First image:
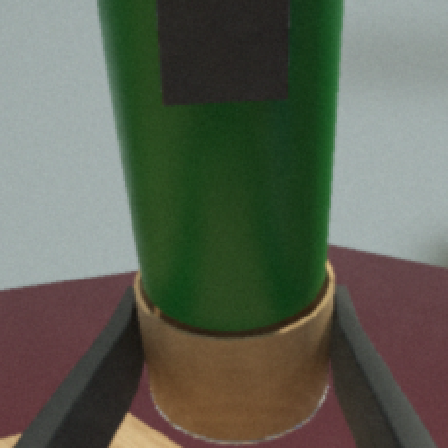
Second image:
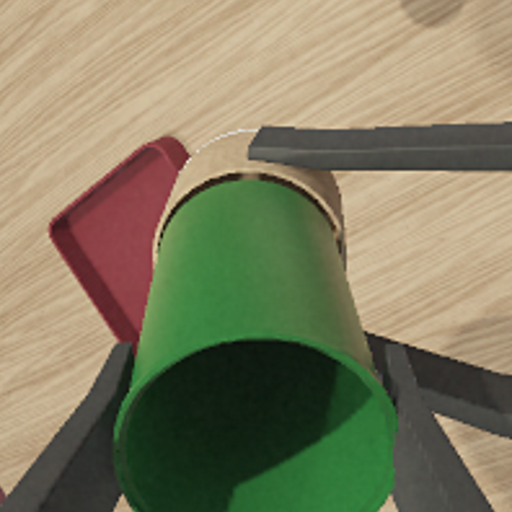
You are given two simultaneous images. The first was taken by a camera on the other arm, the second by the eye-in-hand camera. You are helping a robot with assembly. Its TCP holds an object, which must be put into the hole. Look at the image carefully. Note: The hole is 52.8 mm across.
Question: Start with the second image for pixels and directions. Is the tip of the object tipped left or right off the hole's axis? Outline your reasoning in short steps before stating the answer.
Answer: Tip at [248, 265]
50 mm back along its center line: [252, 356]
If it were straight, that would be at [236, 353]
The difference has a component of 16.7 px right
At about 4.32 px/mm, that's 16.7 / 4.32 = 3.9 mm
Its tail end leans asin(3.9 / 50) = 4° that way, so its tip points left
Answer: left
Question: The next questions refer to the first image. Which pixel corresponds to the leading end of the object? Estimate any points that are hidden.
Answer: [233, 266]
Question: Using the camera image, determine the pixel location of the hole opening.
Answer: [234, 276]
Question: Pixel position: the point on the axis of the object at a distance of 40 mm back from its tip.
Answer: [226, 137]
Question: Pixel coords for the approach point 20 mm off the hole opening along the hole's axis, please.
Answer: [231, 213]
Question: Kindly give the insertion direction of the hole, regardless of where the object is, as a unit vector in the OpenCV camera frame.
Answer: [-0.02, 0.83, 0.55]
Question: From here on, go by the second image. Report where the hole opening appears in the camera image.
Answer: [249, 260]
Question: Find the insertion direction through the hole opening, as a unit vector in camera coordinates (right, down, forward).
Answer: [-0.04, -0.44, 0.90]
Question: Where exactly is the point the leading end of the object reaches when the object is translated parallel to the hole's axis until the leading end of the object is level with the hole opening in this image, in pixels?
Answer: [248, 260]
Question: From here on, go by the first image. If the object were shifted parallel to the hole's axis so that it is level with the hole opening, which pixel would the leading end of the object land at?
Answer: [234, 276]
